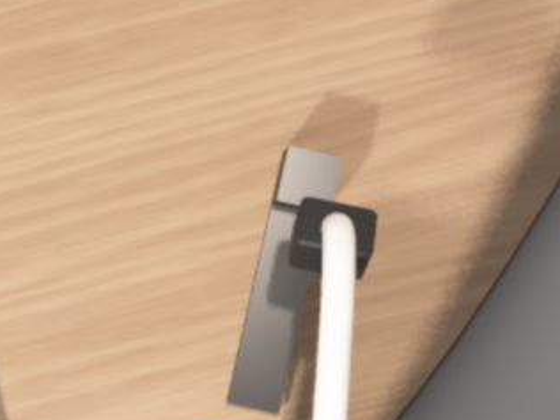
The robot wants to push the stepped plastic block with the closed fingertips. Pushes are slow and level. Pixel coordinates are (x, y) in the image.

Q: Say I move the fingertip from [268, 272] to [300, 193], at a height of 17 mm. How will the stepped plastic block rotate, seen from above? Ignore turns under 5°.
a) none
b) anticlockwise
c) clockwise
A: a
